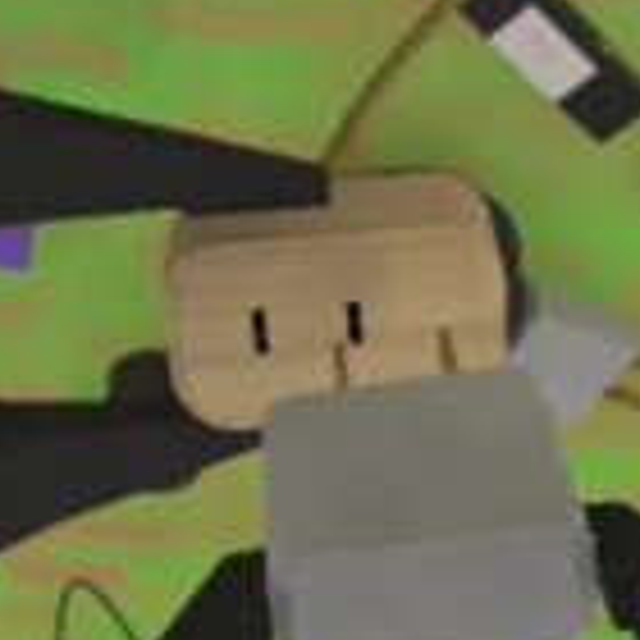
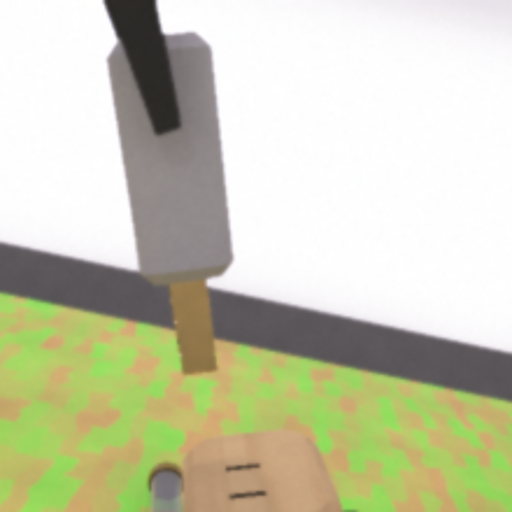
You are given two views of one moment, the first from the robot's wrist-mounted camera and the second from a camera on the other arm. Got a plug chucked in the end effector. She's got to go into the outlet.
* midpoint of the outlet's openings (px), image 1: (307, 327)
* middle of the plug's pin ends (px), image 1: (393, 356)
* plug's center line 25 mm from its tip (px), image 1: (412, 469)
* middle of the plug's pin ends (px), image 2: (197, 363)
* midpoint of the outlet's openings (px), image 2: (244, 480)
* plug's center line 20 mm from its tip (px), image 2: (182, 250)
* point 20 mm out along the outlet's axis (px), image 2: (234, 376)
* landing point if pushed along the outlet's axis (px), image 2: (209, 462)
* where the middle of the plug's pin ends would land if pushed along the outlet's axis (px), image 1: (382, 278)

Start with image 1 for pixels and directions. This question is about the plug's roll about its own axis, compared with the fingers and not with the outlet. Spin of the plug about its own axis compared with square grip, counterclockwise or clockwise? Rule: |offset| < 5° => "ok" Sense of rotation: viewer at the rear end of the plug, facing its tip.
ok

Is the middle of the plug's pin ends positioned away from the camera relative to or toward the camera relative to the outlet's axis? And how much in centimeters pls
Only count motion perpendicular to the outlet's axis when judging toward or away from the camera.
0.63 cm toward

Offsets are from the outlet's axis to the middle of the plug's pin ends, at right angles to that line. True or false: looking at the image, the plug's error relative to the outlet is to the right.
True

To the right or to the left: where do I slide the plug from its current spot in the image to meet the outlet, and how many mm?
To the left, 10.5 mm

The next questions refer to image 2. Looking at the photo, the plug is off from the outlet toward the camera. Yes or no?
No

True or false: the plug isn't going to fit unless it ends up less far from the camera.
True
